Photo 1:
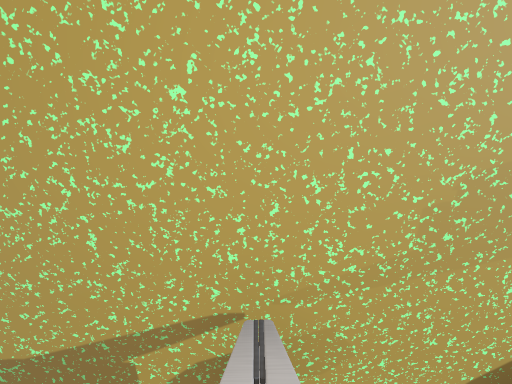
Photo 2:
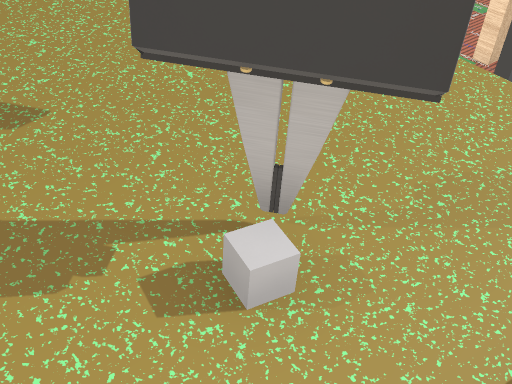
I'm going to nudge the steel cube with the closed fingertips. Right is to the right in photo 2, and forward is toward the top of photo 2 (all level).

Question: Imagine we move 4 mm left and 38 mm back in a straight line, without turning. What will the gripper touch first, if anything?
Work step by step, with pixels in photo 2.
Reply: Path of the gripper's tip: (273, 210) to (266, 263)
Height above the table: 9 mm to 9 mm
After 24 mm, a finger hits the steel cube at (272, 218).
Answer: The steel cube
